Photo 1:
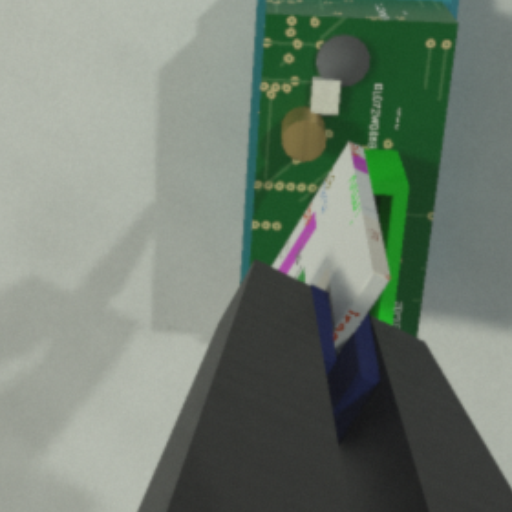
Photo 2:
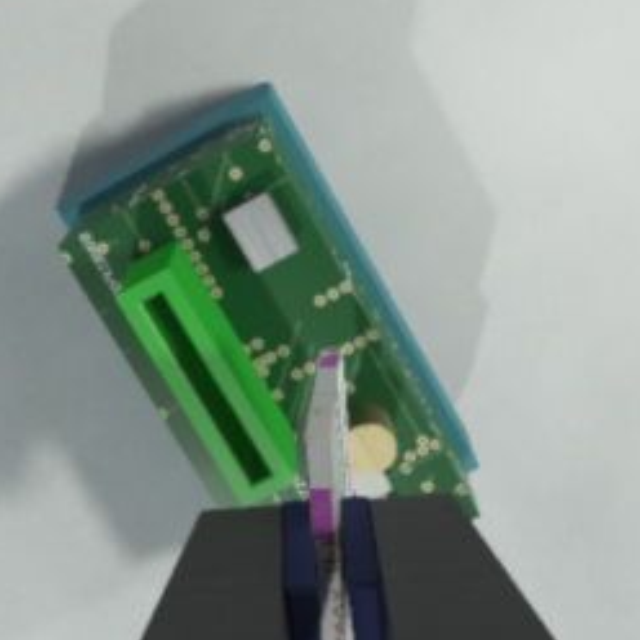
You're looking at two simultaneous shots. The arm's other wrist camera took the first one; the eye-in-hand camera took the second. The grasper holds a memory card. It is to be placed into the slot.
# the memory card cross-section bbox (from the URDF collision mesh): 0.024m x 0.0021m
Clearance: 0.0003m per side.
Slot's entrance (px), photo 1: (374, 274)
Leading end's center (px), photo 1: (311, 215)
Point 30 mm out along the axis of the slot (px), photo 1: (397, 388)
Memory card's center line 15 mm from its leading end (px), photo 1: (317, 274)
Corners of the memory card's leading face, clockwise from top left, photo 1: (349, 140), (363, 147), (277, 284), (263, 278)
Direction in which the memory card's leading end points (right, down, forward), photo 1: [0.07, -0.44, 0.90]
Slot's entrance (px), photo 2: (207, 390)
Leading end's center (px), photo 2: (340, 457)
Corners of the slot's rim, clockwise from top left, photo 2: (139, 303), (161, 292), (272, 475), (251, 485)
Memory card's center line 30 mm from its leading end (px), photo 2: (329, 569)
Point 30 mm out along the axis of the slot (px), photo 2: (187, 505)
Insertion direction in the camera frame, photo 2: [0.10, -0.30, 0.95]
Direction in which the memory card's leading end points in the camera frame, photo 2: [0.17, -0.23, 0.96]
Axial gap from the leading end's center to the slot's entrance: 0.007 m
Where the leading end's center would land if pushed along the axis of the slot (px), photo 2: (337, 434)
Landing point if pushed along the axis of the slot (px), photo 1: (310, 197)
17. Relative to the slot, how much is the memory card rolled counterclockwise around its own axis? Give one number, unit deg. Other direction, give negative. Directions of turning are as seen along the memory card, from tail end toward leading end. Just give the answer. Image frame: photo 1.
-24
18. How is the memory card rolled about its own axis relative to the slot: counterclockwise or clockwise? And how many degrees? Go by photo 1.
Clockwise, 24°
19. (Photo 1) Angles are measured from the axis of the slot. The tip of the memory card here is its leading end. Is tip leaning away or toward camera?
toward
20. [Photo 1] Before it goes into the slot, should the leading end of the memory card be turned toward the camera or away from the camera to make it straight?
away
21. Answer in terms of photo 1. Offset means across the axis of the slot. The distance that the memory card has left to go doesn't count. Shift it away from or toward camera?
Away
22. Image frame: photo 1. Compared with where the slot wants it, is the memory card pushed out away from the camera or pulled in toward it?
Pulled in
